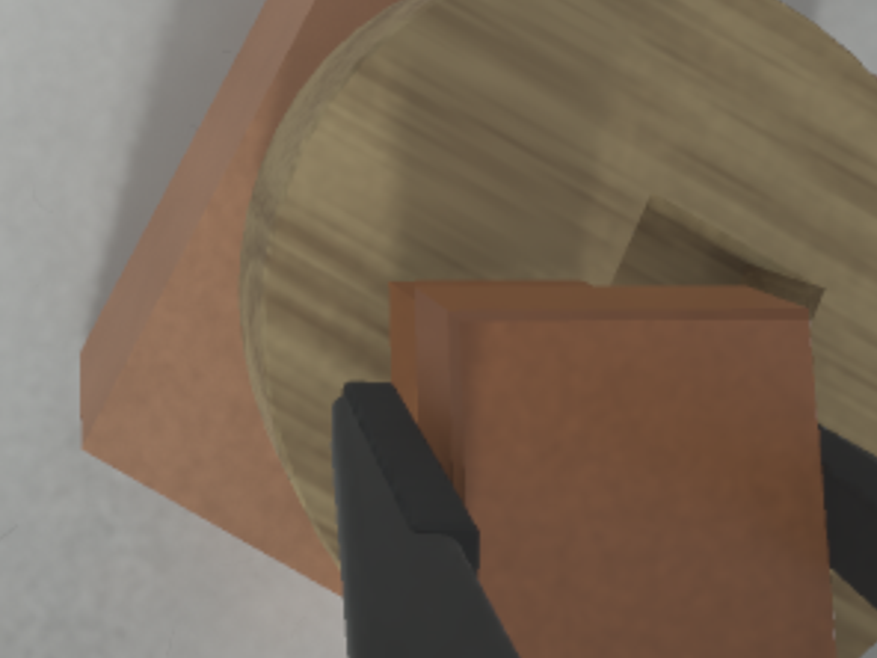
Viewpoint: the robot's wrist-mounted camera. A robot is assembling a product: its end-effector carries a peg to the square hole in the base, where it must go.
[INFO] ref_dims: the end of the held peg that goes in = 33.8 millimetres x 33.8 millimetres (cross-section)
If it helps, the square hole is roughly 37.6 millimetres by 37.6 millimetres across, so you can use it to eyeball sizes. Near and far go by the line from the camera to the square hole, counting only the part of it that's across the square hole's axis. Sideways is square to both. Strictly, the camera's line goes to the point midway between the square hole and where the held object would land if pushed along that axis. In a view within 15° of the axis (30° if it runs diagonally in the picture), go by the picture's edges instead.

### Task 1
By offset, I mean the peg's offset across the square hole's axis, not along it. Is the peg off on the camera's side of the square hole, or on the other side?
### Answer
the camera's side
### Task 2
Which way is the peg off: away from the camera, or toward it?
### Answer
toward
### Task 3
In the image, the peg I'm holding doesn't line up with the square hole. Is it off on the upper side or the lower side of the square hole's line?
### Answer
lower
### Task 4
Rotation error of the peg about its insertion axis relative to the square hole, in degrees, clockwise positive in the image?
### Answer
-28.4
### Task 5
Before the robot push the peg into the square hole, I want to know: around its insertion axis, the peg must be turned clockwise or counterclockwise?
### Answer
Clockwise
